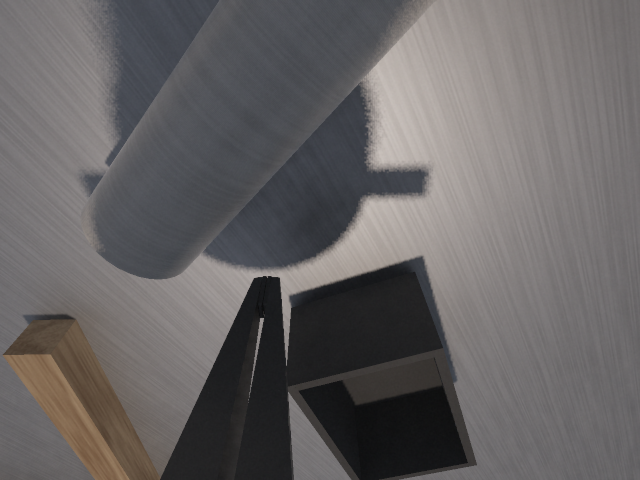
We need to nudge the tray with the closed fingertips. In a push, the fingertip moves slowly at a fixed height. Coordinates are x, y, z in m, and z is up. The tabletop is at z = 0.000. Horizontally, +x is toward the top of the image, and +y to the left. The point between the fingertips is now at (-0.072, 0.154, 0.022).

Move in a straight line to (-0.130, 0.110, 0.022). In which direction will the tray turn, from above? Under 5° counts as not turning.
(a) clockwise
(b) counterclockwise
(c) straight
c
